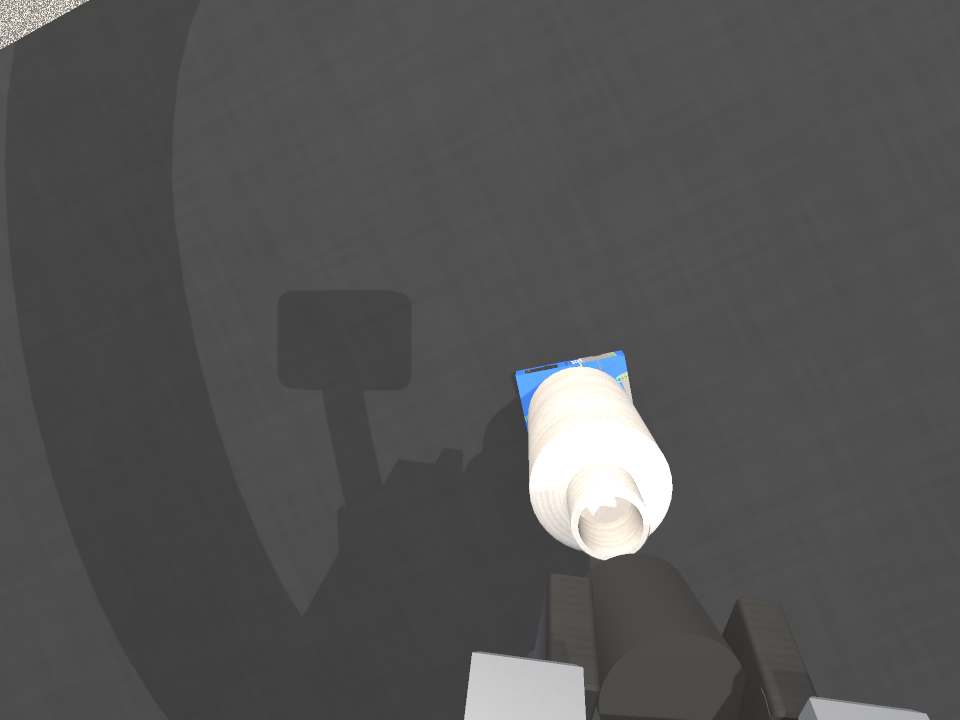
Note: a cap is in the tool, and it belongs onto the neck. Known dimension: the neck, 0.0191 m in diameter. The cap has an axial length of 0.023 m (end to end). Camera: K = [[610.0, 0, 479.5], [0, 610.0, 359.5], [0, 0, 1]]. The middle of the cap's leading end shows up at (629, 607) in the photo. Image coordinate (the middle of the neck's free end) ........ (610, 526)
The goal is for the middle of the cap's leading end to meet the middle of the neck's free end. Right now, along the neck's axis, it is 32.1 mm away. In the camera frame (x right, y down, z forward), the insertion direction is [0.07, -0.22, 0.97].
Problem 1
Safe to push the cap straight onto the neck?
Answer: Not yet. Tilt the cap's tail end 7° left and 3° towards the camera, pivoting on its leading end. Shift the cap 0.8 mm right. Then guide it straight on.
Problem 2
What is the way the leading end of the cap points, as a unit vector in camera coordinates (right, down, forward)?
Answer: [-0.06, -0.23, 0.97]
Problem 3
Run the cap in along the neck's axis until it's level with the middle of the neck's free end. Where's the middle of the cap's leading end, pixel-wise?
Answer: (607, 525)
